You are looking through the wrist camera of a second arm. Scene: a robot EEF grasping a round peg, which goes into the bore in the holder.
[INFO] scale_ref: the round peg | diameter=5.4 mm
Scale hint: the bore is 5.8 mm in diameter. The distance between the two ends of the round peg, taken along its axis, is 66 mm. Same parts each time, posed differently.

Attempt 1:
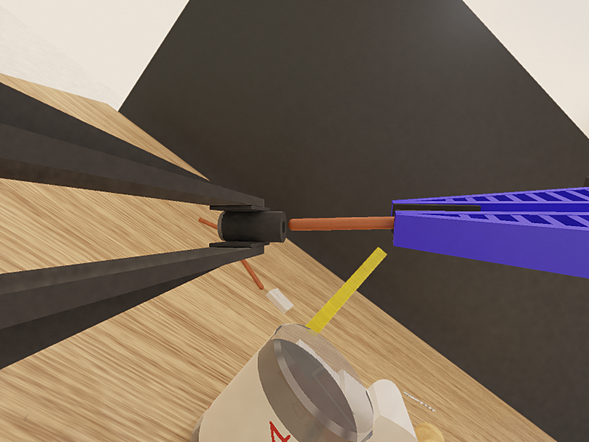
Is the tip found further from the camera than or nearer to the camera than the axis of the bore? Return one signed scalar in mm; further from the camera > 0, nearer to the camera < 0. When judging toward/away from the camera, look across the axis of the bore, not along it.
2.7
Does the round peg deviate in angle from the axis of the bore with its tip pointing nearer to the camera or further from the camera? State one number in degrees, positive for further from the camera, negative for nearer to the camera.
-5
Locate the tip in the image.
(287, 224)
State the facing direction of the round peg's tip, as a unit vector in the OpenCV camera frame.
[-0.99, 0.02, 0.10]
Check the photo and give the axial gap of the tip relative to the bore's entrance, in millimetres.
1.4

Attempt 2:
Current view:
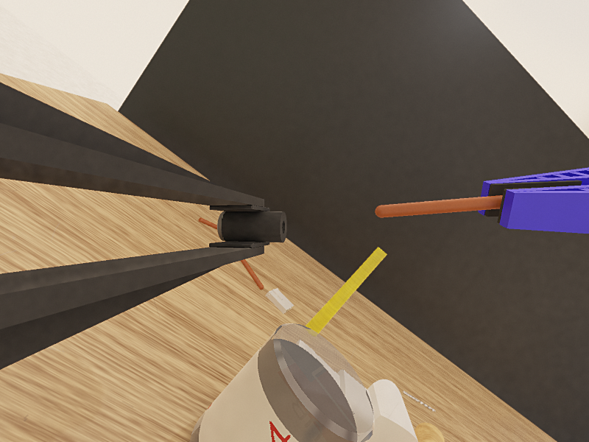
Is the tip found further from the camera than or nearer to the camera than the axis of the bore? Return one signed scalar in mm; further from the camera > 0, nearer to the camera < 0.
4.7
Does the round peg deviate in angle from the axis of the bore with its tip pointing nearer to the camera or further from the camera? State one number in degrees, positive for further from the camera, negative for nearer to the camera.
0
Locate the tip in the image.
(375, 211)
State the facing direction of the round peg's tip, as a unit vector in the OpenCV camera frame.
[-0.98, 0.08, 0.19]
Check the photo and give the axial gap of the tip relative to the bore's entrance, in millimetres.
39.6

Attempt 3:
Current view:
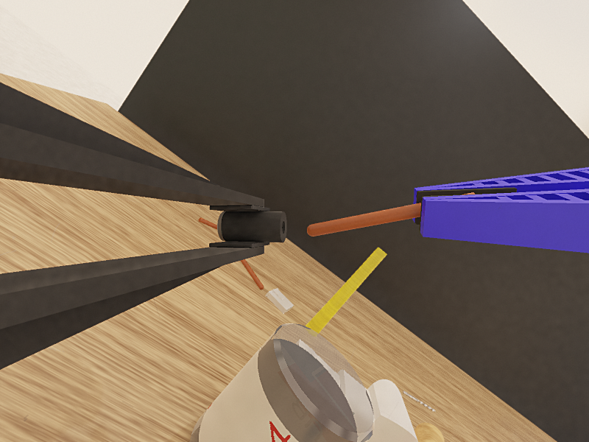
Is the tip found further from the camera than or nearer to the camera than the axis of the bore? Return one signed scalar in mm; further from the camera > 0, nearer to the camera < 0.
2.0
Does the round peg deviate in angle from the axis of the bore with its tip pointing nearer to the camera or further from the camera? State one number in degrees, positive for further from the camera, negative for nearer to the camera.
9
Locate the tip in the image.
(307, 231)
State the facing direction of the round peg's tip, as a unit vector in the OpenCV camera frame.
[-0.93, 0.19, 0.31]
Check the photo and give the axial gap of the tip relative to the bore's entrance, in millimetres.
10.3

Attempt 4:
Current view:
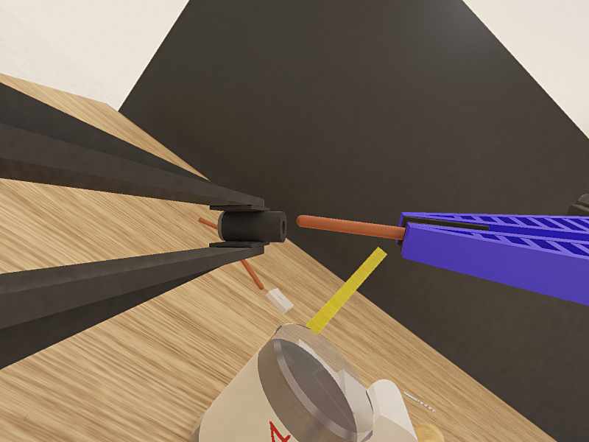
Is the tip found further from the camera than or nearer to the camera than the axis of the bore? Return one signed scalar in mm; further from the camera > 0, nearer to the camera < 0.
3.1
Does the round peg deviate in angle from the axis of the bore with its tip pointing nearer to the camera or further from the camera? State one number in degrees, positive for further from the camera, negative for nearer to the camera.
-3
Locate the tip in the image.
(296, 220)
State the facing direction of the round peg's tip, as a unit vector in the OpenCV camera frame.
[-0.98, -0.13, 0.12]
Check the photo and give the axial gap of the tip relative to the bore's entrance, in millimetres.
5.3

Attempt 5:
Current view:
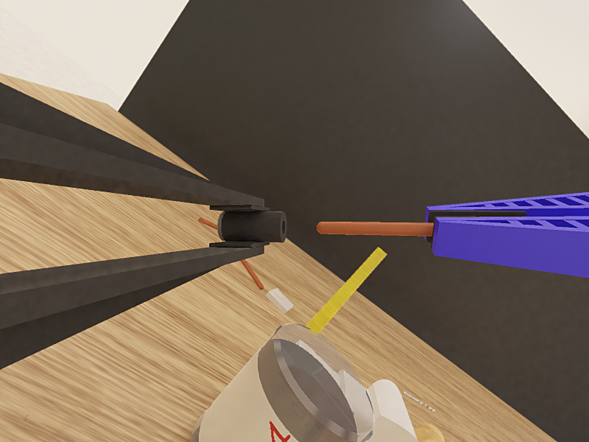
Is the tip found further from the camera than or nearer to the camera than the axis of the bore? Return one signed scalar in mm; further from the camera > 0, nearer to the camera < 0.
0.0
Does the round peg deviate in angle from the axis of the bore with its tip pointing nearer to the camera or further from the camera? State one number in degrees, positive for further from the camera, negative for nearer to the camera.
0
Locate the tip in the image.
(316, 227)
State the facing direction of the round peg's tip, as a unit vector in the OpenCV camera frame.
[-0.98, -0.01, 0.18]
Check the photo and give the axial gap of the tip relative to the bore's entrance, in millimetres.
14.7
